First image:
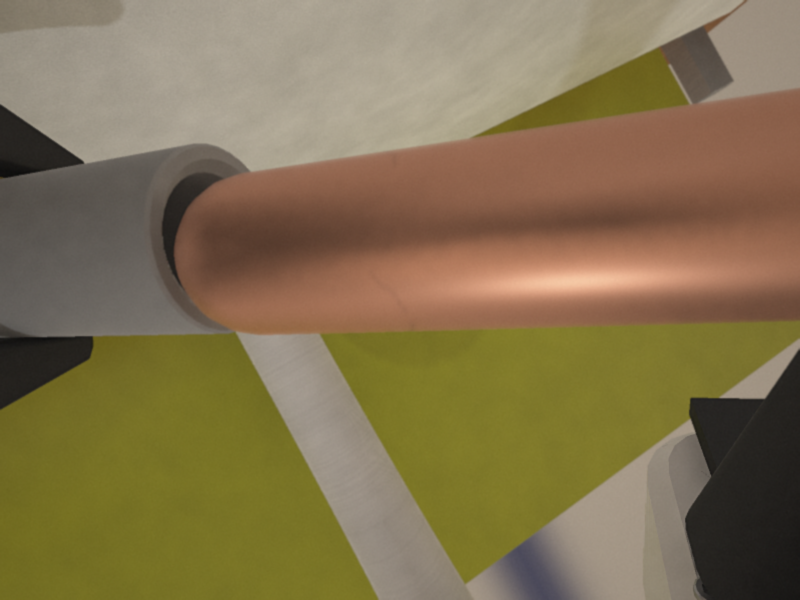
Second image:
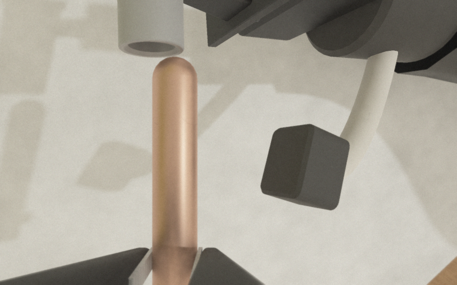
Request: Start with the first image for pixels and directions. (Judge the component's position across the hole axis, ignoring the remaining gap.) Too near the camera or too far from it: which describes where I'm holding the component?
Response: Too near the camera.
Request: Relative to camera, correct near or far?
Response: Far
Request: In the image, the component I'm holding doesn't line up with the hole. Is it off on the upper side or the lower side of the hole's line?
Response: lower
